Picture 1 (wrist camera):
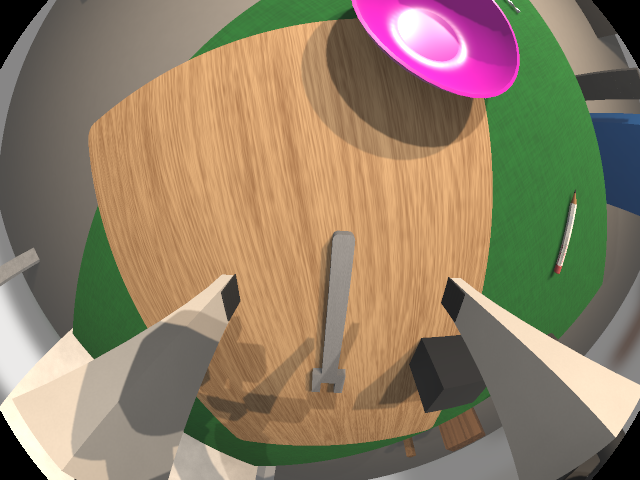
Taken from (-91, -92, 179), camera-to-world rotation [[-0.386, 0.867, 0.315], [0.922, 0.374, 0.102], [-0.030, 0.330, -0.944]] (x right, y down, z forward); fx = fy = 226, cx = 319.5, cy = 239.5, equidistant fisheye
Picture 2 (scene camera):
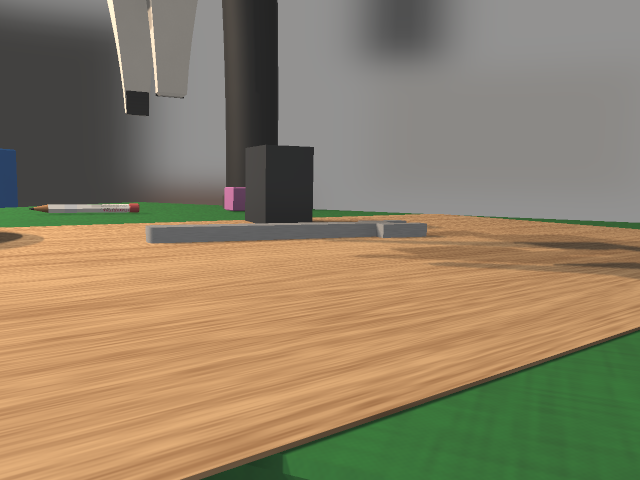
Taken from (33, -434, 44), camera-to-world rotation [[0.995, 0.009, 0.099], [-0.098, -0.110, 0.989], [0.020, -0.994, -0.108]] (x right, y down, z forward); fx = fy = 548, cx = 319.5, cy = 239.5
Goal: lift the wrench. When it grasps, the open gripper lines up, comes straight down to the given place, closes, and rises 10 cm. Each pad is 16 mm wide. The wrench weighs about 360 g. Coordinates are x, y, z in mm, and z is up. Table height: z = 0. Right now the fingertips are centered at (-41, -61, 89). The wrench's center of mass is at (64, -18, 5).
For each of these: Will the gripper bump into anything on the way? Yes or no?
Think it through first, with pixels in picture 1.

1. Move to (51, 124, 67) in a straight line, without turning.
Path of the gripper's tip: (345, 292) to (456, 393)
Height above the table: 89 mm to 67 mm
After 157 mm, a finger hits the block at (484, 379).
Answer: Yes
